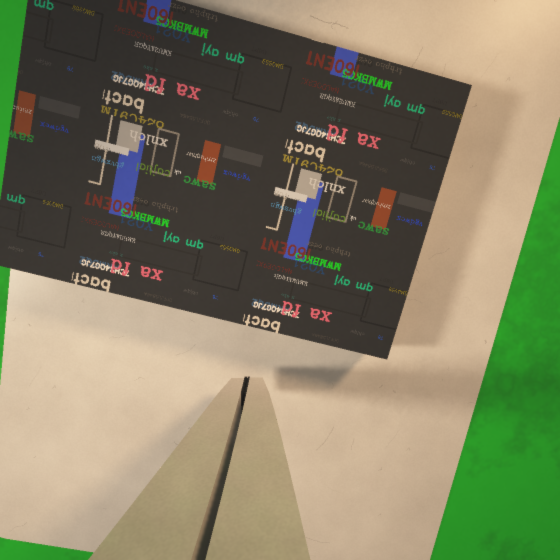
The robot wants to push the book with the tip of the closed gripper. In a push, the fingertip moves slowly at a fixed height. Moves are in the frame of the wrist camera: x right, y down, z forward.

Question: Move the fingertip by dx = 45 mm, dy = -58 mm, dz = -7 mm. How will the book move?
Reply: It slides, and turns counterclockwise by about 20° (seen from above).

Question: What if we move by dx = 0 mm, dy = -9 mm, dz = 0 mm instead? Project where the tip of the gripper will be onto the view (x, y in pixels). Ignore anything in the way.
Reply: (247, 370)

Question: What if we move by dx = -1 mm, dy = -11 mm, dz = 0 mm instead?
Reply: (245, 366)

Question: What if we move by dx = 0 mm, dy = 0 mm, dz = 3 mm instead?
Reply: (248, 385)
